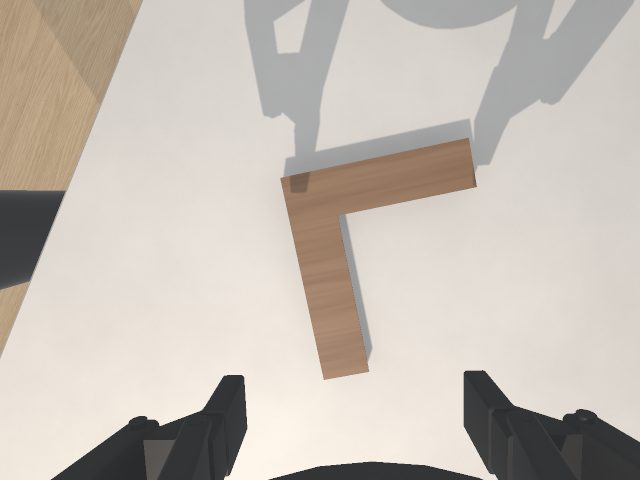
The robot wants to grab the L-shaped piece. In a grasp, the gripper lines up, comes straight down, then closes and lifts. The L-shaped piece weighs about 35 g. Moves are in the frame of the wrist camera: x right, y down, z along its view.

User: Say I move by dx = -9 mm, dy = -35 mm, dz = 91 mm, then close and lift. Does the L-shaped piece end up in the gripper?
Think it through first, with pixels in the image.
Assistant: Open fingertips: (258, 274) and (387, 270)
Their height above the table: 6 mm
Way in: clear.
The fingers overlap it by 6 mm from their tips.
Width at the pads: 27 mm
Once gripped, the pads press on it head-on.
Weight: about 35 g
Center of mass: (354, 237), 25 mm horizontally from the middle of where it's gripped
The pads can hold that.
Answer: Yes.
